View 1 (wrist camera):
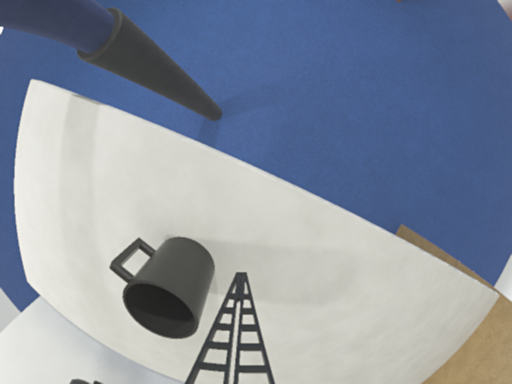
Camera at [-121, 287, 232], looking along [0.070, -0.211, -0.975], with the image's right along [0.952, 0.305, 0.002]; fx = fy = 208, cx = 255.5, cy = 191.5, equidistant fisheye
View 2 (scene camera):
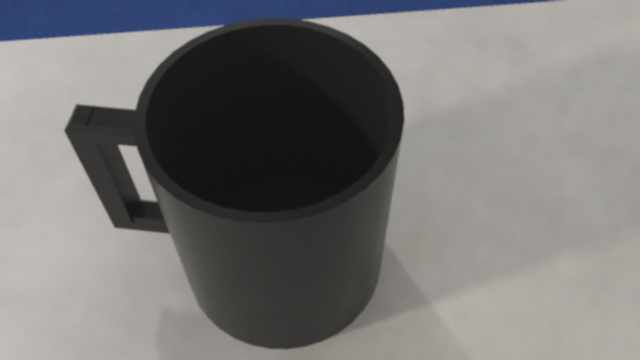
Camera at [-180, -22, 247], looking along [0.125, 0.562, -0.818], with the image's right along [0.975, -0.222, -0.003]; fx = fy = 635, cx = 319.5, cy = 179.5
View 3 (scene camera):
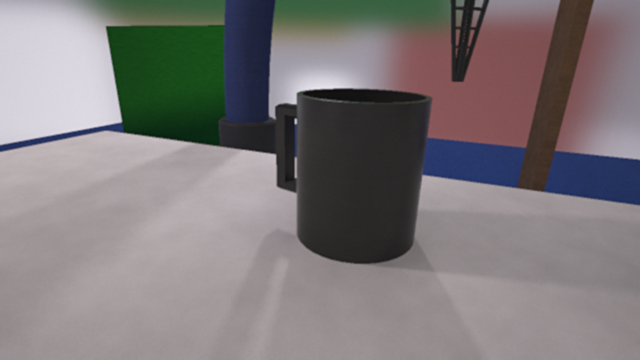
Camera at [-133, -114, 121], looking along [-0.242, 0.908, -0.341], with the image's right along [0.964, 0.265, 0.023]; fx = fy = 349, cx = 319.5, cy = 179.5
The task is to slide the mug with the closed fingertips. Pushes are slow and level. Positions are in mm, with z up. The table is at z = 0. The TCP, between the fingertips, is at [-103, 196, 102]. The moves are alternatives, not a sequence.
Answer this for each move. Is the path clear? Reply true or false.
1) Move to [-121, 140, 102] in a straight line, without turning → true
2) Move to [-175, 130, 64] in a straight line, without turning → false
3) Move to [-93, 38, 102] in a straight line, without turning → true
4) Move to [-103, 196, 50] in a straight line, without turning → true
